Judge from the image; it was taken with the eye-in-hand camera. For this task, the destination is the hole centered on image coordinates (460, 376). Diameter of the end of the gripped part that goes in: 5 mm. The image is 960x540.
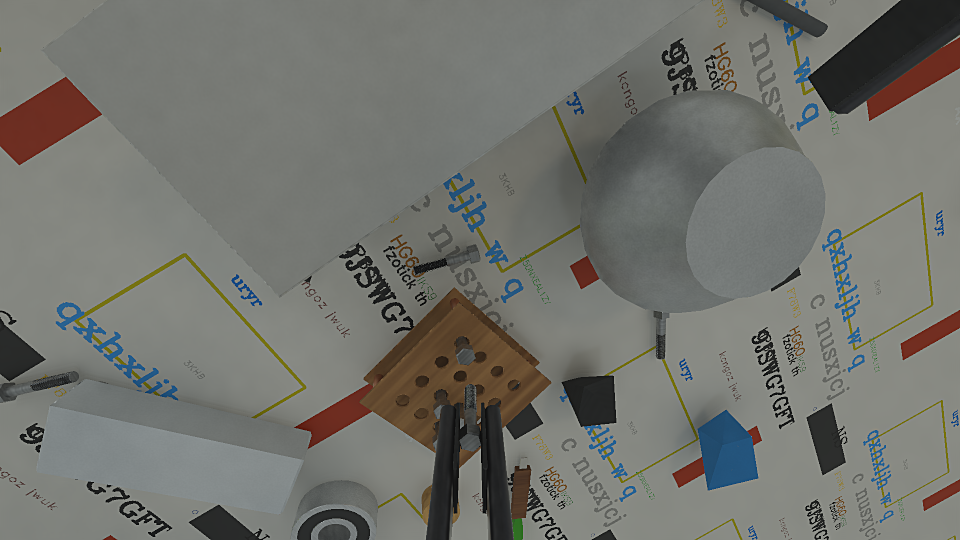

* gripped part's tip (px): [470, 388]
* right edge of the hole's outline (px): [466, 375]
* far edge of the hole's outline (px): [461, 382]
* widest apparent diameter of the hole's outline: 14 px
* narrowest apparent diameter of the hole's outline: 11 px
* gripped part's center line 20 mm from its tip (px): [470, 420]
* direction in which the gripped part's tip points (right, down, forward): [0.00, -0.31, 0.95]
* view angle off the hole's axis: 34 degrees
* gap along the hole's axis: 21 mm
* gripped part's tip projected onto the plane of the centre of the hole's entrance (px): [463, 362]
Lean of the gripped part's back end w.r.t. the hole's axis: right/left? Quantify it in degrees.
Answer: 9 degrees left
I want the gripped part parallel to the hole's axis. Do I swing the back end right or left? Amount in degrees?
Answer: 9 degrees right
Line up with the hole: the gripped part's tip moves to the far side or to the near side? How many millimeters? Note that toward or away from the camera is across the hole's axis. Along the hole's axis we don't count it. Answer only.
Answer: 7 mm to the far side
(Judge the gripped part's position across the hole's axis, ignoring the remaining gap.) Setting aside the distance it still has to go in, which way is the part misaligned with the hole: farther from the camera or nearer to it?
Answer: Nearer
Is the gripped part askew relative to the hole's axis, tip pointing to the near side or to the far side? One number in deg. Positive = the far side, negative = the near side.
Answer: 2
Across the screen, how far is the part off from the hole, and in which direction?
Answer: 3 mm to the right
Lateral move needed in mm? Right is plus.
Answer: -3 mm
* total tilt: 9 degrees
